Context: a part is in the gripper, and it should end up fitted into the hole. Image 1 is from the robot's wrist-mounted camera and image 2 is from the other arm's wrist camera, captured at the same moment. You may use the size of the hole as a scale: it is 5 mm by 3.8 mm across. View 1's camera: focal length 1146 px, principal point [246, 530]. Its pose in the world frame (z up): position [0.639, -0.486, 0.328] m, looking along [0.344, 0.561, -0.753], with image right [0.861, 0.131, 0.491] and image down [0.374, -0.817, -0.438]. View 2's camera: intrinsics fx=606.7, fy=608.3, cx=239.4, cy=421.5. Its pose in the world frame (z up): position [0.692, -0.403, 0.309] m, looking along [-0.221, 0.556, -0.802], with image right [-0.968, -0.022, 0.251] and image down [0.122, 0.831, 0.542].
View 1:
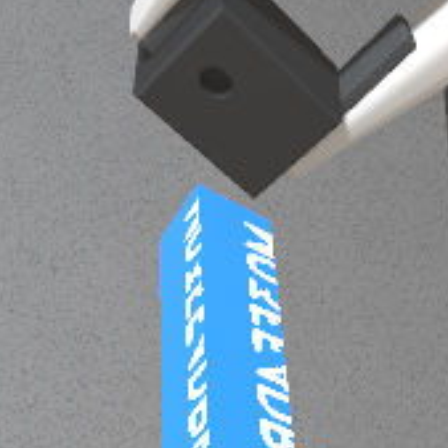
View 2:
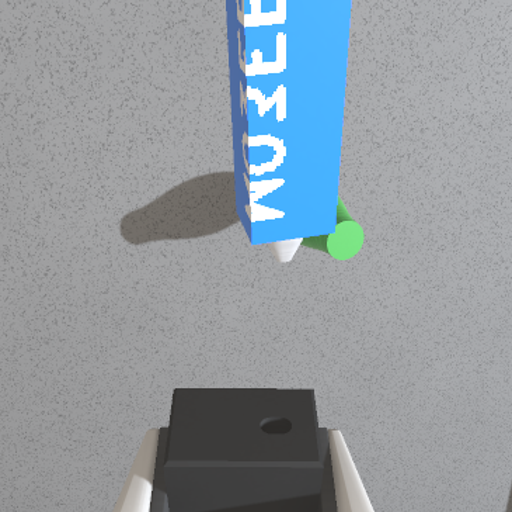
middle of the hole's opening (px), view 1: [215, 82]
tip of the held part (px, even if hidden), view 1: [213, 205]
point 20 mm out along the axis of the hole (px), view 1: [213, 164]
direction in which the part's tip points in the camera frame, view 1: [-0.05, -0.77, 0.64]
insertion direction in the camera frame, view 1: [0.00, -0.76, 0.65]
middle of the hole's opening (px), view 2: [276, 425]
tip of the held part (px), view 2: [283, 259]
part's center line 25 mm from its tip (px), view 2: [285, 21]
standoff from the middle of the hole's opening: 28.4 mm
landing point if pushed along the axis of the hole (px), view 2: [275, 425]
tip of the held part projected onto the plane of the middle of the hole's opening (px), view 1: [216, 83]

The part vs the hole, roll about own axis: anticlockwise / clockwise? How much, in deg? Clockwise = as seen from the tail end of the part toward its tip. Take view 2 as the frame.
anticlockwise, 12°

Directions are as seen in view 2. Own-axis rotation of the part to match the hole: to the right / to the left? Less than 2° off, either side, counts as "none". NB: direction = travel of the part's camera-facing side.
left

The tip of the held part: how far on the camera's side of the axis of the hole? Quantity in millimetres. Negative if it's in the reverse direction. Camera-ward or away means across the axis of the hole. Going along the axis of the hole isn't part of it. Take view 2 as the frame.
0.0

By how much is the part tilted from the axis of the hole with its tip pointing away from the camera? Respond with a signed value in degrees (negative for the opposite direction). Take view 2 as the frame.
2

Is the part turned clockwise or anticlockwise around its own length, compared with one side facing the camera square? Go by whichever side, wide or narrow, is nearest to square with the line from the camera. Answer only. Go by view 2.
anticlockwise

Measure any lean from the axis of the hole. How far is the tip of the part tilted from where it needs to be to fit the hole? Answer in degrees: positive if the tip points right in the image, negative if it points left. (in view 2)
+2°

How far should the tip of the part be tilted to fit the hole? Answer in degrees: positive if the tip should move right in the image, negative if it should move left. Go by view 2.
-2°

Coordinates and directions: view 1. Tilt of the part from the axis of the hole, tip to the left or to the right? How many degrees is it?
left, 3°
